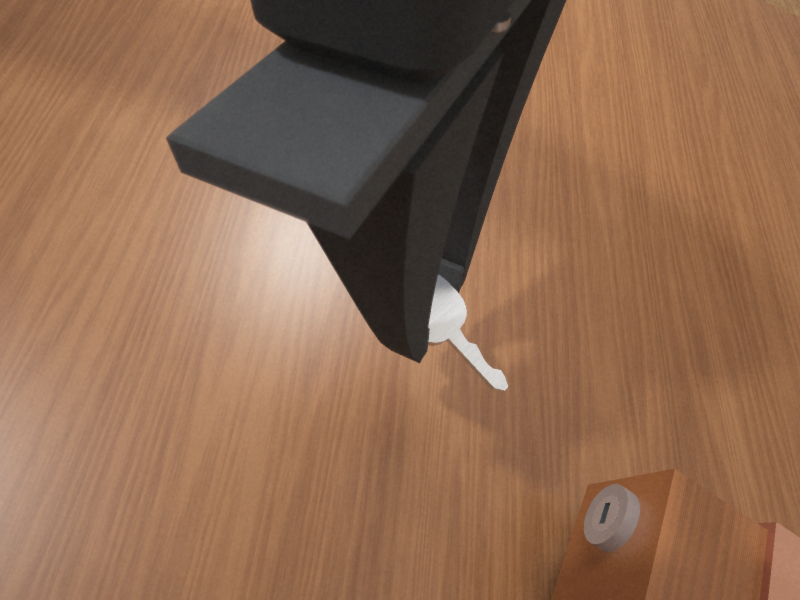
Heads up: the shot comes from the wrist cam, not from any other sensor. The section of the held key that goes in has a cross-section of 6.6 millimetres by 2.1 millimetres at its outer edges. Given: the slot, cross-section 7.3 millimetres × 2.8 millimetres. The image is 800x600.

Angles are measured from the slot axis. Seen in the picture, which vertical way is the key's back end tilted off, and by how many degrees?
Up, 14°
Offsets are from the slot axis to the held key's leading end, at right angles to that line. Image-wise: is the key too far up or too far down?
Too far up
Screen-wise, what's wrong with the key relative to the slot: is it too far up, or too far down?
It's too far up on the screen.
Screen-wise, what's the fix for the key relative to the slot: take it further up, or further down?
Take it further down on the screen.
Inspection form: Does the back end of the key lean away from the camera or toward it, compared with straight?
The back end leans 5° away from the camera.
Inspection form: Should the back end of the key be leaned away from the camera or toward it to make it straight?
The back end should be leaned 5° toward the camera.
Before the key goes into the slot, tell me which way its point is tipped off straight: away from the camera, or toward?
Toward
